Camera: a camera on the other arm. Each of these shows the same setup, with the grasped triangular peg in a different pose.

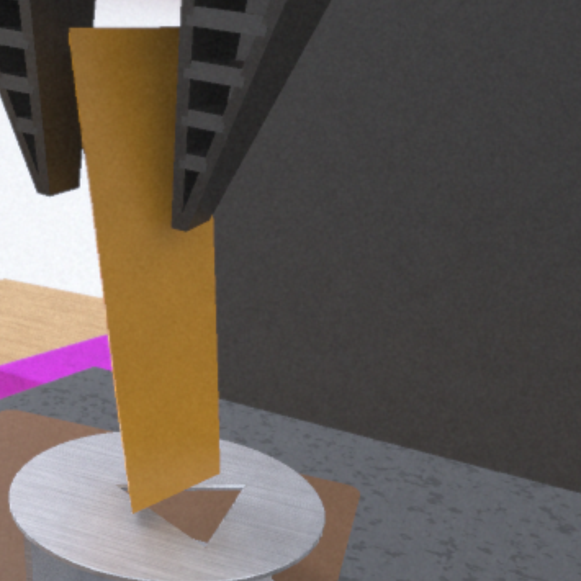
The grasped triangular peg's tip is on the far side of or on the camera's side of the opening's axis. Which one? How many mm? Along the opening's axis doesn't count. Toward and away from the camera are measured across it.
far side, 3.9 mm
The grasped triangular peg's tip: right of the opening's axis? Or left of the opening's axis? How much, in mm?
left, 12.1 mm
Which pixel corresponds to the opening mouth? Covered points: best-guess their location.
[189, 503]
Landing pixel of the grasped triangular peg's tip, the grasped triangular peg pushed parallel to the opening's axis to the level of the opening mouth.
[157, 495]

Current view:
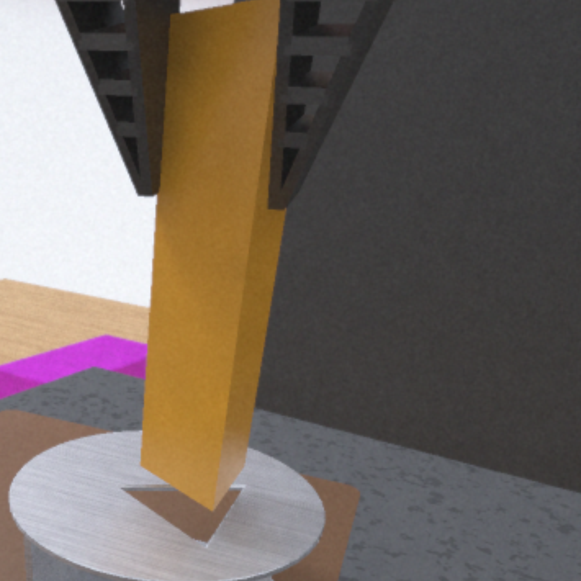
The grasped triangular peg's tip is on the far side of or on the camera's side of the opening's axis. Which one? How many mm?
camera's side, 0.7 mm
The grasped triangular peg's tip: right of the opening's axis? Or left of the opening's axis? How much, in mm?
right, 2.5 mm
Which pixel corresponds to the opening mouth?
[189, 503]
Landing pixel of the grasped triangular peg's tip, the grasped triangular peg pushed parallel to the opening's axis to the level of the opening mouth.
[196, 504]

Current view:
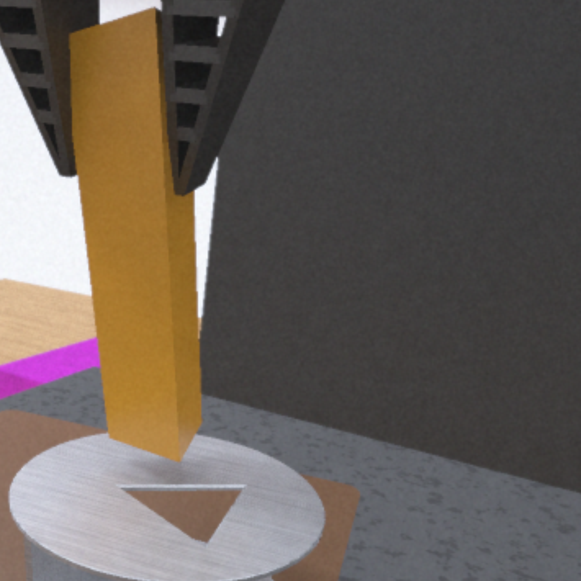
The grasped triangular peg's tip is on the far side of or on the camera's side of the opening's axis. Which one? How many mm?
far side, 29.0 mm
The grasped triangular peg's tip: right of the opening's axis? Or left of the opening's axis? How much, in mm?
left, 12.3 mm
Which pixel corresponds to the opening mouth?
[189, 503]
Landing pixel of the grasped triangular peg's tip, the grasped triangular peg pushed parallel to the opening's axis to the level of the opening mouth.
[161, 467]

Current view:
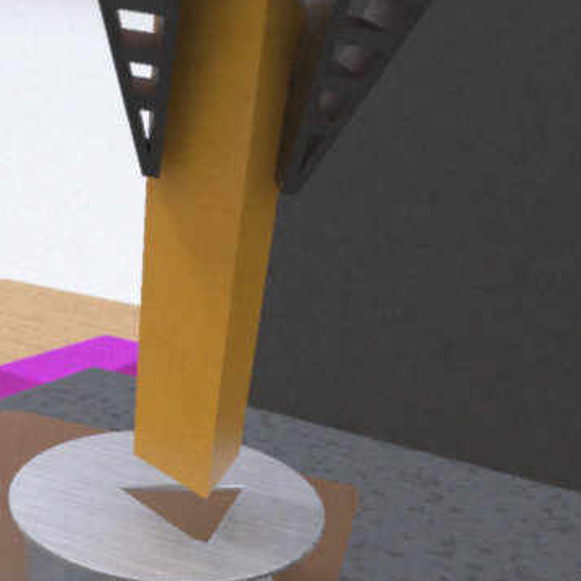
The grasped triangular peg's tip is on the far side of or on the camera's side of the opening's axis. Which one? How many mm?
camera's side, 0.6 mm
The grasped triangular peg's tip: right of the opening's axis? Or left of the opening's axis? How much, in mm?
left, 0.2 mm
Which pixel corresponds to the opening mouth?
[189, 503]
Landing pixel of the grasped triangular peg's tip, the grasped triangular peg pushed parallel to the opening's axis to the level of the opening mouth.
[188, 504]

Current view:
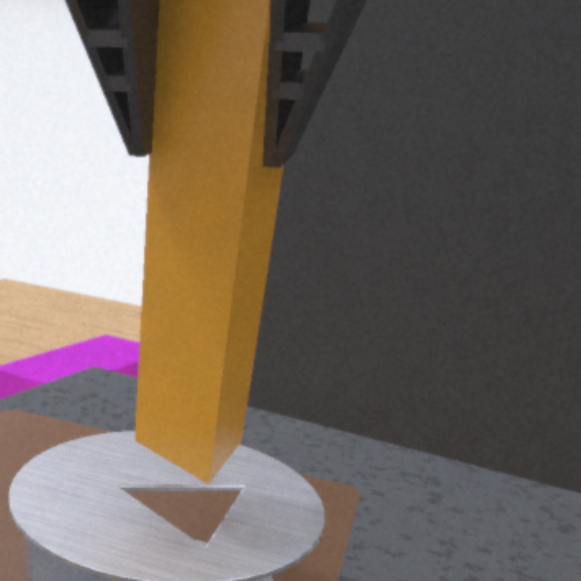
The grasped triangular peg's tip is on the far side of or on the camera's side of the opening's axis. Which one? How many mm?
0.0 mm
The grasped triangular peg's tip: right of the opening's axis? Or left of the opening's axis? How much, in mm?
0.0 mm
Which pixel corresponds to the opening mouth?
[189, 503]
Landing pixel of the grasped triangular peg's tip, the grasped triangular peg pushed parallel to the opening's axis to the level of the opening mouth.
[189, 503]
